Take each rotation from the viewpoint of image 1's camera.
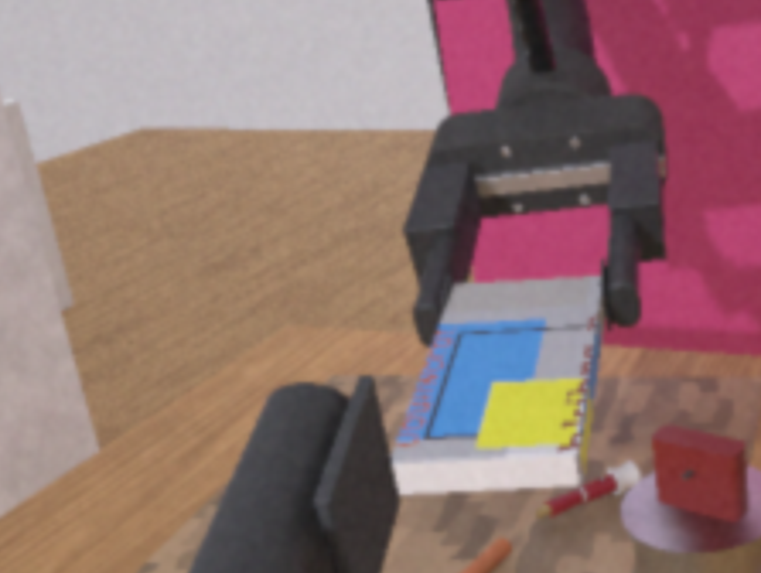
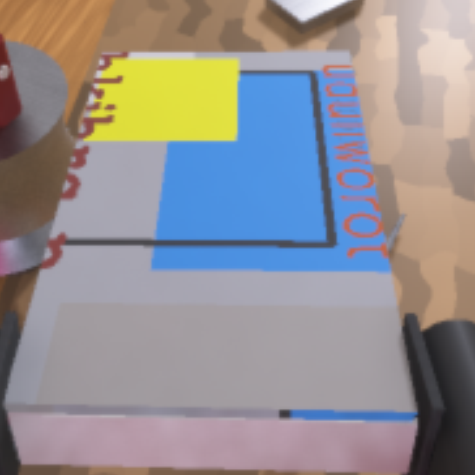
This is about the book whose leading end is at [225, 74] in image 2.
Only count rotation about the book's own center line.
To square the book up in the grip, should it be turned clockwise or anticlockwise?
anticlockwise
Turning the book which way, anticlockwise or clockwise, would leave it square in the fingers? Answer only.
anticlockwise
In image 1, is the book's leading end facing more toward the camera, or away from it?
toward
